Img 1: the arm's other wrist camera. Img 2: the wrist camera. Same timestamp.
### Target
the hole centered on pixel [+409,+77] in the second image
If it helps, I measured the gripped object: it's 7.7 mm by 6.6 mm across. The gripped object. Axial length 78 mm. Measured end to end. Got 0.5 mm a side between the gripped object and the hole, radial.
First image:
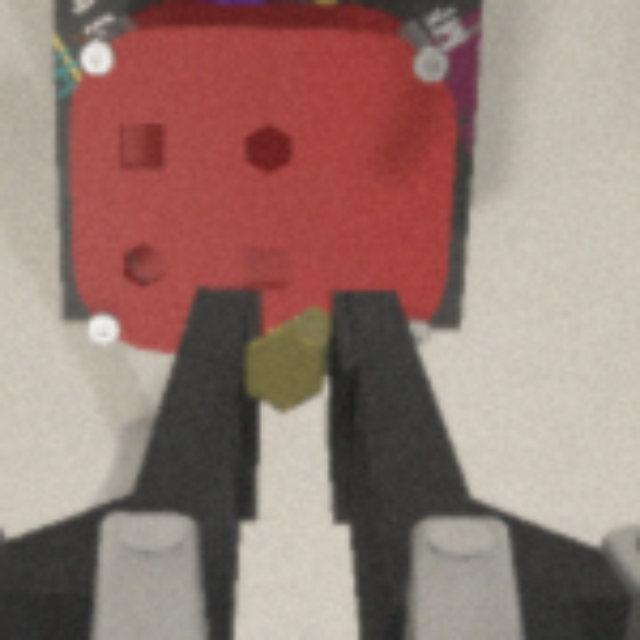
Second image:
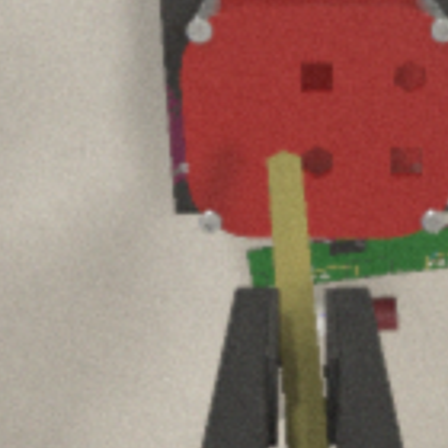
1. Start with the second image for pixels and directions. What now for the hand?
Tilt the gripped object's tail end 21 deg toward the viewer, pivoting on its tip. Move the gripped object 0.0315 m to the right. Then slide it straight in.
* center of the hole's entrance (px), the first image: (143, 265)
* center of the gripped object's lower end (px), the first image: (314, 330)
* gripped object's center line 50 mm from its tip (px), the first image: (299, 350)
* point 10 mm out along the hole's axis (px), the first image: (137, 284)
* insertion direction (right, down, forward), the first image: [-0.01, -0.27, 0.96]
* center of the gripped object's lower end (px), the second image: (283, 163)
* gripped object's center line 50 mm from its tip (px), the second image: (300, 364)
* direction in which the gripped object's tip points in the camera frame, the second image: [-0.04, -0.78, 0.63]
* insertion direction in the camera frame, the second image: [0.04, -0.50, 0.86]
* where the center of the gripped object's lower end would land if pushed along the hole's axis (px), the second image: (286, 100)
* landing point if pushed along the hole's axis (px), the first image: (308, 239)
